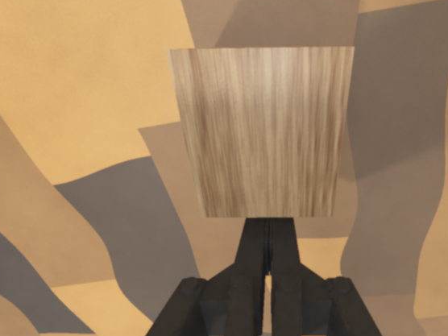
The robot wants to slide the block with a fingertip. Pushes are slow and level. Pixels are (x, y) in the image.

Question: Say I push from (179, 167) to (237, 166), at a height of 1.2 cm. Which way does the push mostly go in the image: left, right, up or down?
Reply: right

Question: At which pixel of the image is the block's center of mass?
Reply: (267, 123)

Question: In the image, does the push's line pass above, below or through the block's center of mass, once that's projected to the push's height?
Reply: Below it

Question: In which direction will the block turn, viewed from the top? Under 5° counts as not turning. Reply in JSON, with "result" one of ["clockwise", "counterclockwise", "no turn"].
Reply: {"result": "counterclockwise"}
